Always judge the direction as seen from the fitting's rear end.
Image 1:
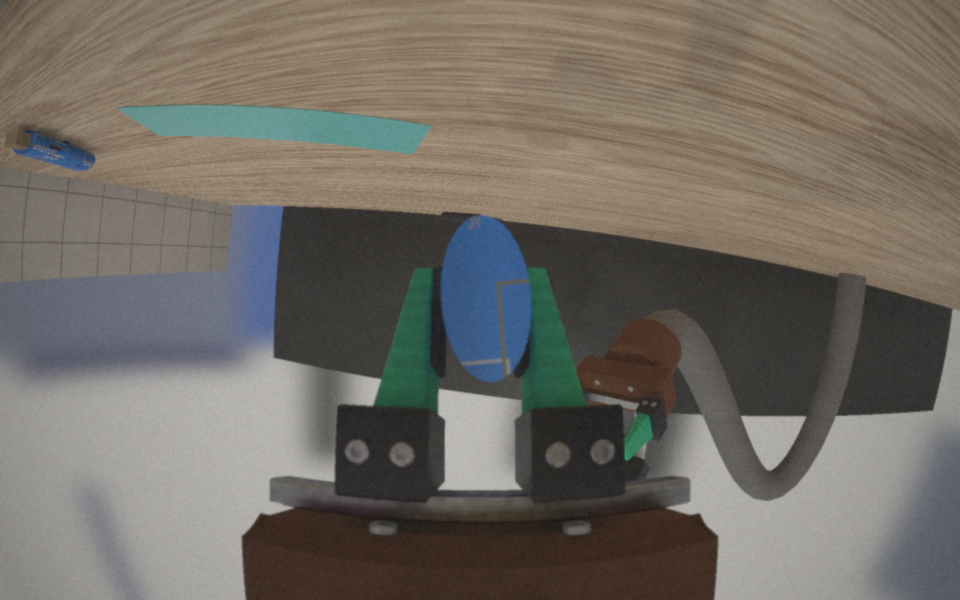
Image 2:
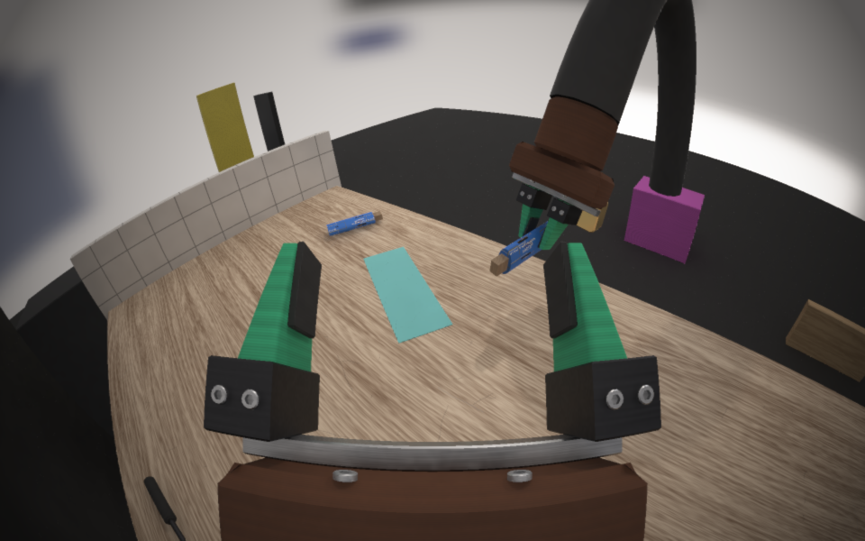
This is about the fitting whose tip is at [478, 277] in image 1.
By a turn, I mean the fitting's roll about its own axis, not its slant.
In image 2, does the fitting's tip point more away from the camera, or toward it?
Toward
